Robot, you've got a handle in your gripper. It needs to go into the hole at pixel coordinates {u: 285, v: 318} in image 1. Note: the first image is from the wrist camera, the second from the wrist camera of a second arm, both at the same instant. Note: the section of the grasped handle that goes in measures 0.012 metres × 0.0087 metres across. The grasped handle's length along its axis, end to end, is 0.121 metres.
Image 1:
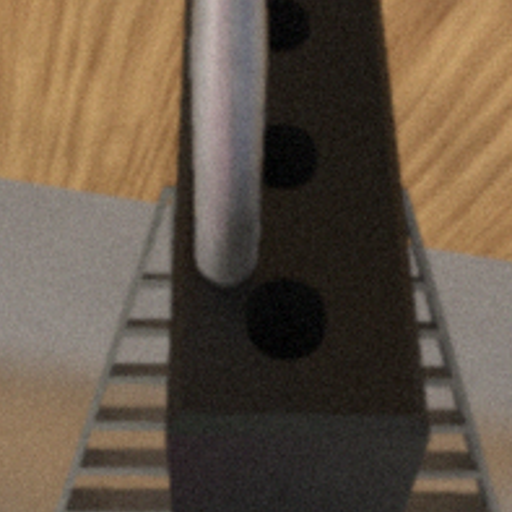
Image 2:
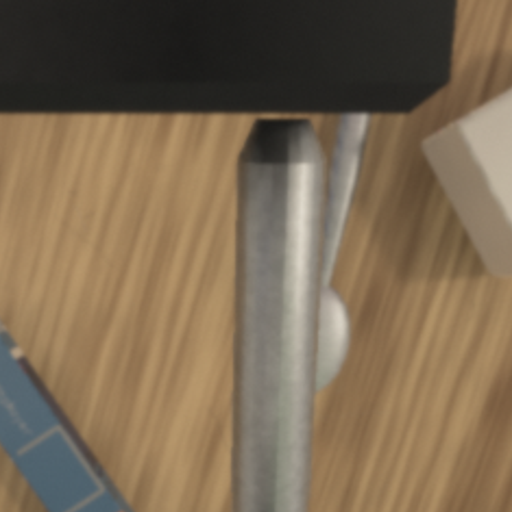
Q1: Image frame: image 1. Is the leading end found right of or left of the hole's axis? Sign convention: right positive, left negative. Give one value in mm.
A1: -9

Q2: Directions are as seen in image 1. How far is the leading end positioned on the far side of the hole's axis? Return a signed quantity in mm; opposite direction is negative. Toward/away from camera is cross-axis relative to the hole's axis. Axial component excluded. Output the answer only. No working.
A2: 8

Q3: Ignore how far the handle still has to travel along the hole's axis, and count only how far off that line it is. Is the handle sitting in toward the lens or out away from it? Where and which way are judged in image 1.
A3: out
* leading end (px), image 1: [226, 267]
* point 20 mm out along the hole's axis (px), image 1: [294, 225]
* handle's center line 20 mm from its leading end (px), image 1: [227, 170]
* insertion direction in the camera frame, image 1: [0.01, 0.53, 0.85]
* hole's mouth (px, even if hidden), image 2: [197, 111]
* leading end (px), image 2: [282, 118]
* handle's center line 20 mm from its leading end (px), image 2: [275, 313]
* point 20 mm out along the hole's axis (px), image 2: [195, 326]
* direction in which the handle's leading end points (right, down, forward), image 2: [0.00, -0.95, -0.31]
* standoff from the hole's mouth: 1 mm
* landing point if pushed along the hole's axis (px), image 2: [282, 110]
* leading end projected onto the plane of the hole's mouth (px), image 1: [226, 270]
